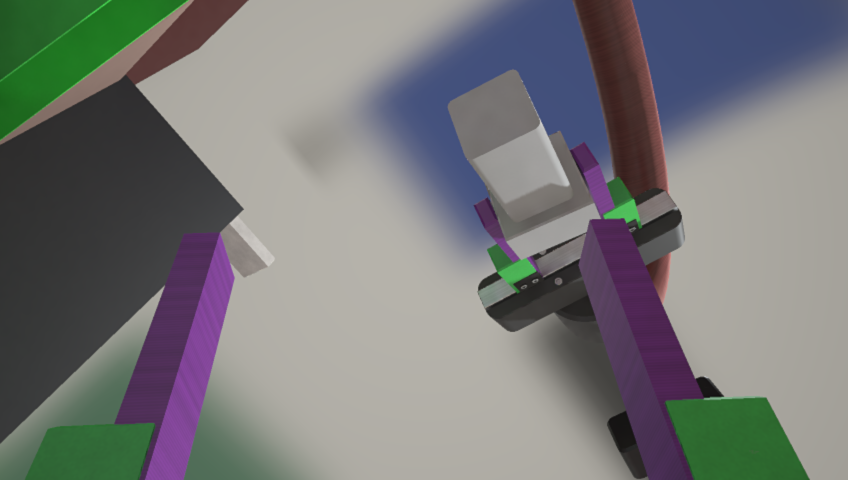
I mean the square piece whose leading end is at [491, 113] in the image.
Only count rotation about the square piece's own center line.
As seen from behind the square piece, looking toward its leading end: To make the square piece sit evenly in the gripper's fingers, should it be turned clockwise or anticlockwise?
Clockwise
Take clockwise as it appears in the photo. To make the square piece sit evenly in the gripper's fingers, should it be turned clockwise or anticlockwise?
Anticlockwise
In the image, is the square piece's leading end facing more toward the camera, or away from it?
Toward
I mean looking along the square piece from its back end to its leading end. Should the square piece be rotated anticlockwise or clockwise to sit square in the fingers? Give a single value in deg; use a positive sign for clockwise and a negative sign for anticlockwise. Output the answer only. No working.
6
